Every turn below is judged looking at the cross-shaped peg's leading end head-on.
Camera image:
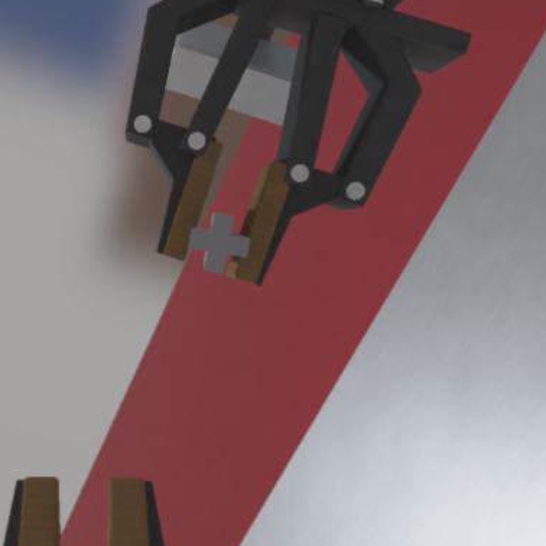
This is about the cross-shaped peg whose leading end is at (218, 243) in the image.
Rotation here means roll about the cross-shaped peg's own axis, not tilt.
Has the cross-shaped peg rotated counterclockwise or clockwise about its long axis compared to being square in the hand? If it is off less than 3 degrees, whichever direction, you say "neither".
counterclockwise
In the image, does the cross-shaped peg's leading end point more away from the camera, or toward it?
toward
